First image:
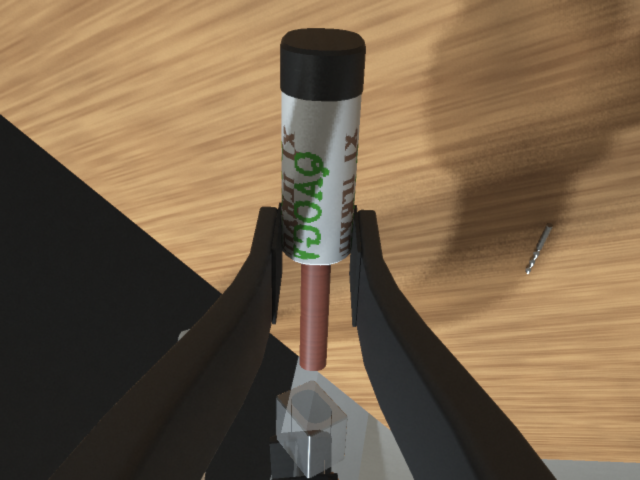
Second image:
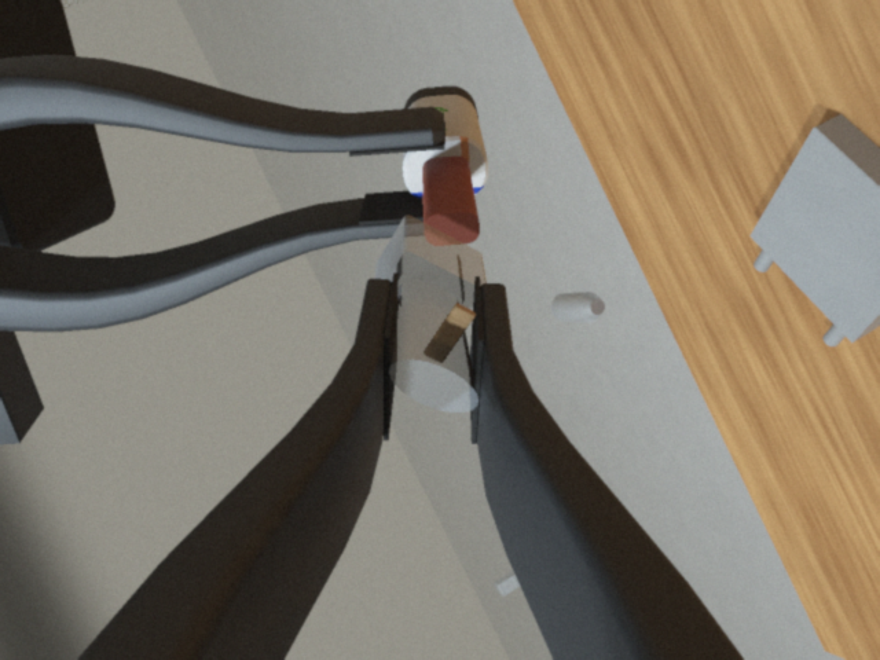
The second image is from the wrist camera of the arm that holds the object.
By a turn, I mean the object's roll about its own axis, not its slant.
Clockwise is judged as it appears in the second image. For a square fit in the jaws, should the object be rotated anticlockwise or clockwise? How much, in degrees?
anticlockwise, 28°
